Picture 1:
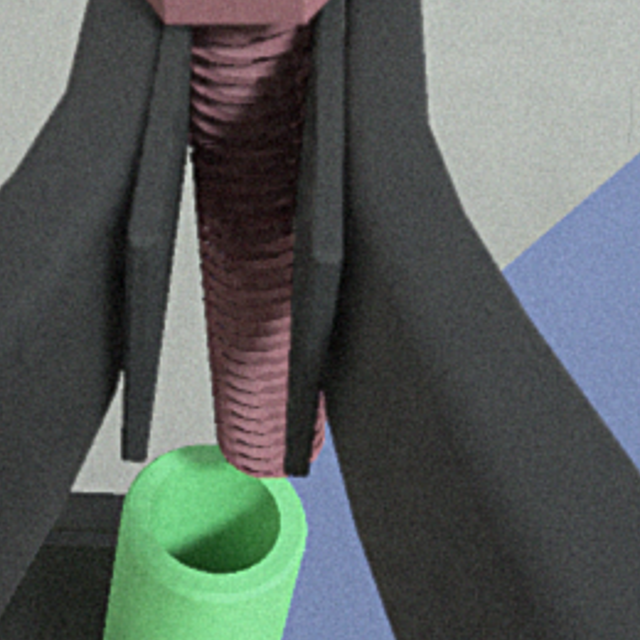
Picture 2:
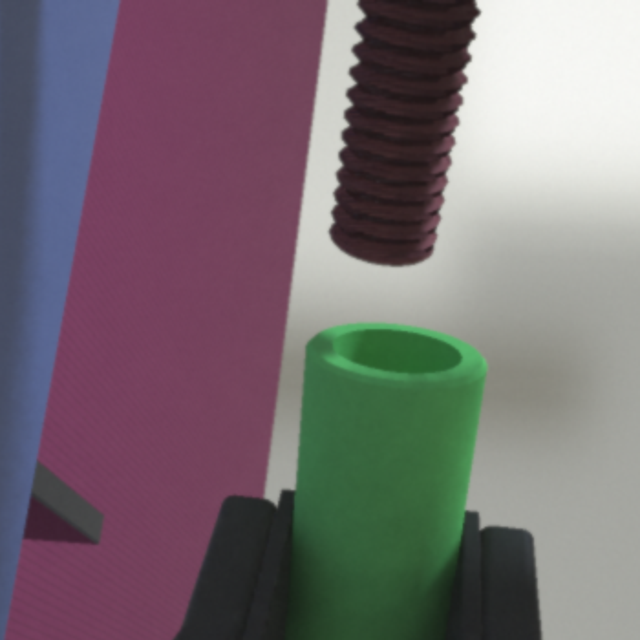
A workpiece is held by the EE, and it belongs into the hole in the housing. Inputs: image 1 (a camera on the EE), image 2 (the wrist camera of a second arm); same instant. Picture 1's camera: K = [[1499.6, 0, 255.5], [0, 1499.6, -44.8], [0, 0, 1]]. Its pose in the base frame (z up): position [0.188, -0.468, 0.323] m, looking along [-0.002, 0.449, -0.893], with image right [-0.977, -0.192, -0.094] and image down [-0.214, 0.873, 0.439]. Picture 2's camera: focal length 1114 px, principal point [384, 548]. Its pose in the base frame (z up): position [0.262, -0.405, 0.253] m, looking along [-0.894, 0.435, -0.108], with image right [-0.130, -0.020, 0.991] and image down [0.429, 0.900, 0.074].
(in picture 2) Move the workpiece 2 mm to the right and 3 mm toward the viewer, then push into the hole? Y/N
No. Tilt the workpiece's tail end 3° to the left and 11° away from the viewer, pivoting on its tip. Then make that move, and slide it straight in.
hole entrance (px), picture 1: [215, 515]
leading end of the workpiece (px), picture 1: [271, 434]
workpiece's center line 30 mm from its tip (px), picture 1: [252, 117]
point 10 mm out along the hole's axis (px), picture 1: [234, 422]
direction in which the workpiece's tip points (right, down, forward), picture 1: [0.04, 0.82, 0.58]
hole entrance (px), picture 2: [397, 350]
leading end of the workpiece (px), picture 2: [381, 243]
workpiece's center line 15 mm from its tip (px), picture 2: [416, 25]
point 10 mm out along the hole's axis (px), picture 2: [413, 211]
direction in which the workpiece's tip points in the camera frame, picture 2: [-0.15, 0.76, 0.63]
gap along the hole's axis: 7 mm
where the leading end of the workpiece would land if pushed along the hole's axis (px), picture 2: [372, 334]
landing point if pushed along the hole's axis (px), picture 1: [257, 497]
